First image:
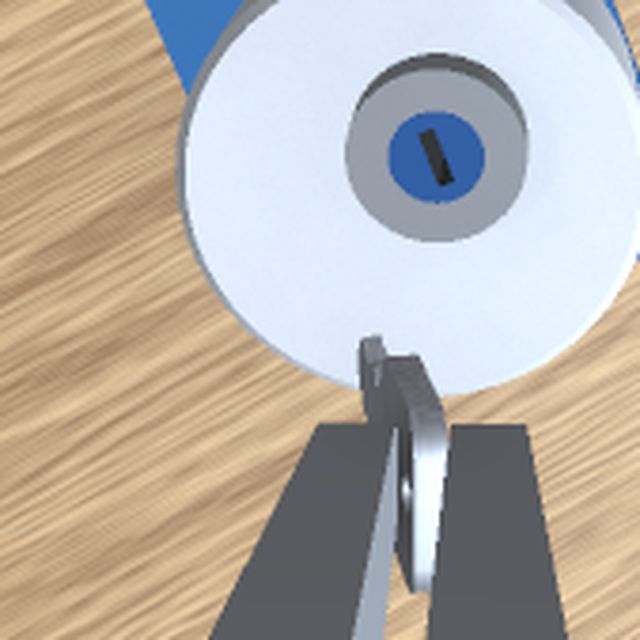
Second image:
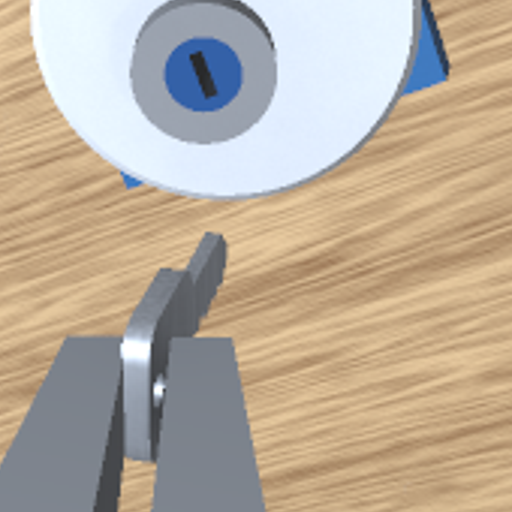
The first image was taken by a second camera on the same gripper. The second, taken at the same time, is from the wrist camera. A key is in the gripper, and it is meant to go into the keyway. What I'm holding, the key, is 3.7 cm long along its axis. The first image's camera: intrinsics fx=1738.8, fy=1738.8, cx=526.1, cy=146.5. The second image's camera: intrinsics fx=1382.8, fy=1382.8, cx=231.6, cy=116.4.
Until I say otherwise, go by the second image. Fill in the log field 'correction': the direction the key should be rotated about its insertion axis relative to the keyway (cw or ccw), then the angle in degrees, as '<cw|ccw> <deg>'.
ccw 21
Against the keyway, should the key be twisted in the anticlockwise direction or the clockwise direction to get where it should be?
anticlockwise
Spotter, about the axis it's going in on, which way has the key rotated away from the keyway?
Clockwise
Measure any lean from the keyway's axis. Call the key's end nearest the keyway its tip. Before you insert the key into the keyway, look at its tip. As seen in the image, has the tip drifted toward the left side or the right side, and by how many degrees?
The right side, 13 degrees
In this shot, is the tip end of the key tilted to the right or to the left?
It's tilted to the right.
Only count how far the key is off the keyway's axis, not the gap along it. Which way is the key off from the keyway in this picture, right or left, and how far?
Right, 4 mm
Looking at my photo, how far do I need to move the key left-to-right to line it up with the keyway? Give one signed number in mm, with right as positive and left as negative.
-4 mm
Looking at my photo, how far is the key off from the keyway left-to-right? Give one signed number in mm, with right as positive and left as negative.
+4 mm
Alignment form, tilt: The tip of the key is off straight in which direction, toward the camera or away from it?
The tip is off straight by 5° toward the camera.
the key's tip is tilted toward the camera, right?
yes
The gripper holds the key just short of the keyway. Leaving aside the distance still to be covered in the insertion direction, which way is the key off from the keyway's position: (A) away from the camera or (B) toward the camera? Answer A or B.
A
